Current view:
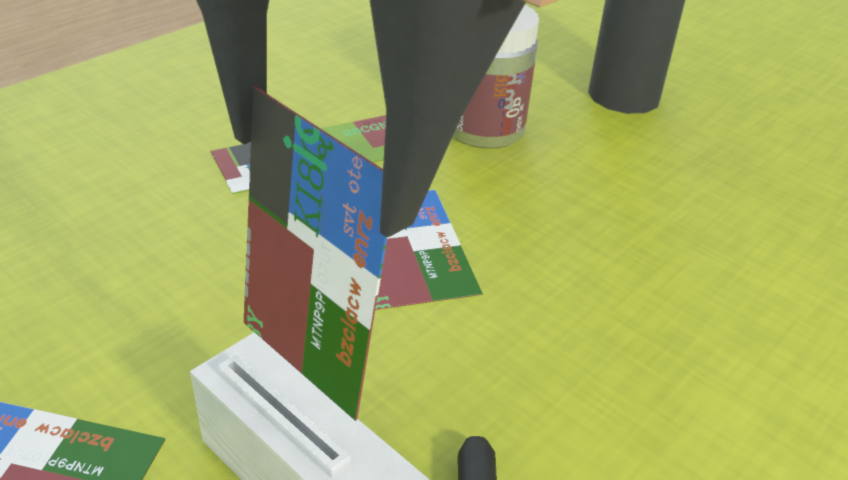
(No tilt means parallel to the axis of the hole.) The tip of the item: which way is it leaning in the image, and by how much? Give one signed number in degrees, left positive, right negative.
7°
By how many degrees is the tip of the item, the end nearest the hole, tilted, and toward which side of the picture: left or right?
7° to the left
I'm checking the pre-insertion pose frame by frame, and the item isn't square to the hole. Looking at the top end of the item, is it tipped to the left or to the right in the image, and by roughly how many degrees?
To the right, about 7°
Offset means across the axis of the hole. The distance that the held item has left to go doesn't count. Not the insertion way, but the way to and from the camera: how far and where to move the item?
5.5 mm farther from the camera
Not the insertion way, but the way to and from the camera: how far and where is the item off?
5.5 mm too close to the camera
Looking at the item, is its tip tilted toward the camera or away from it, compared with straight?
toward
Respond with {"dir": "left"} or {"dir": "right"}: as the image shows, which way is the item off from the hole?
{"dir": "right"}
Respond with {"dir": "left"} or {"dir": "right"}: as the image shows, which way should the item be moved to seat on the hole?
{"dir": "left"}
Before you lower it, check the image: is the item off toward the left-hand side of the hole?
No
